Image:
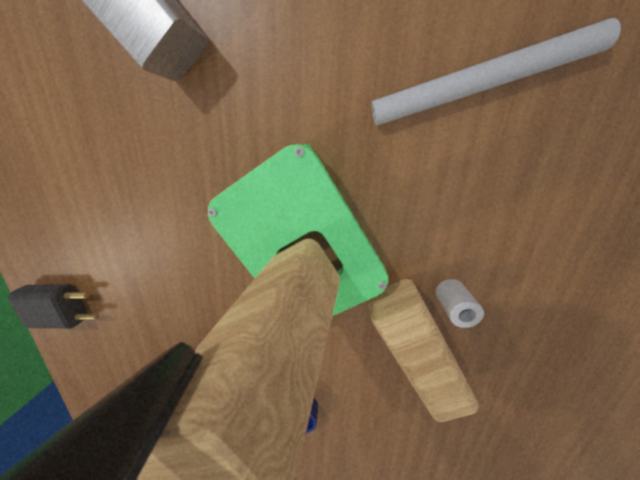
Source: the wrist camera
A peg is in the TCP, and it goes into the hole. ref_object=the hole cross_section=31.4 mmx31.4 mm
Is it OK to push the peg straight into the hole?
Not yet. Tilt the peg's back end 6.0 degrees right and 2.0 degrees toward the camera, pivoting on its tip. Move the peg 1 mm right and 1 mm toward the camera. Then push it straight in.
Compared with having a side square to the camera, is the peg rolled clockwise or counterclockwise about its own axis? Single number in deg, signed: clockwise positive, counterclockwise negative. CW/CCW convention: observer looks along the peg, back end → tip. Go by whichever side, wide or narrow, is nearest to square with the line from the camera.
32.8
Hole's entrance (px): (309, 262)
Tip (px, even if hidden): (305, 270)
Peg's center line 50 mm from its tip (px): (270, 339)
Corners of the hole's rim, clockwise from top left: (271, 253), (318, 226), (348, 272), (302, 295)
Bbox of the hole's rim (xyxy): [271, 226, 348, 295]
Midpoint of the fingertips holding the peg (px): (235, 400)
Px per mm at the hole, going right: 1.8
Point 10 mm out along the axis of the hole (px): (307, 271)
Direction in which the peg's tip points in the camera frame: [0.20, -0.37, 0.91]
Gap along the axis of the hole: 8 mm
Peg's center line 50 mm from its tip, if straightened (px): (285, 340)
